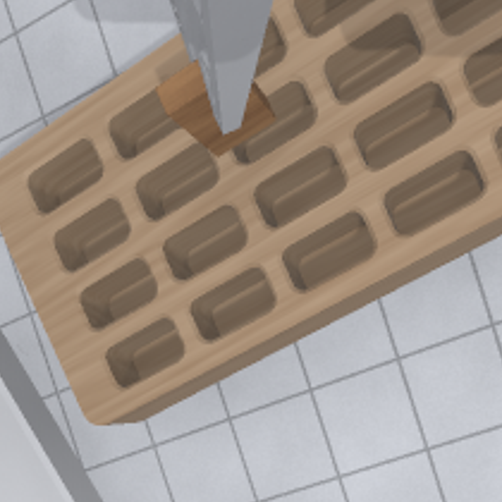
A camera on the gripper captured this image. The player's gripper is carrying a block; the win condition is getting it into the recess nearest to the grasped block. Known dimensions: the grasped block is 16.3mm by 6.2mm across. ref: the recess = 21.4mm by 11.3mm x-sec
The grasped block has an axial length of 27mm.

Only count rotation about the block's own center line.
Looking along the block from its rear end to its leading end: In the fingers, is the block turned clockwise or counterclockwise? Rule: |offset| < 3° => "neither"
neither
